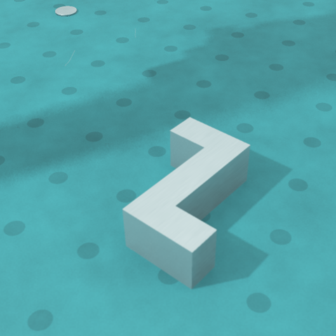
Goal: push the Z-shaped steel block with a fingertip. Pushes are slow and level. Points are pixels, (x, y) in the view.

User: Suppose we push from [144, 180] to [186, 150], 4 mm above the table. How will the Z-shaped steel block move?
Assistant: It slides, and turns clockwise by about 20° (seen from above).

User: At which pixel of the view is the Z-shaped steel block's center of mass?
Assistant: [190, 193]

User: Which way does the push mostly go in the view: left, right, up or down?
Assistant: right
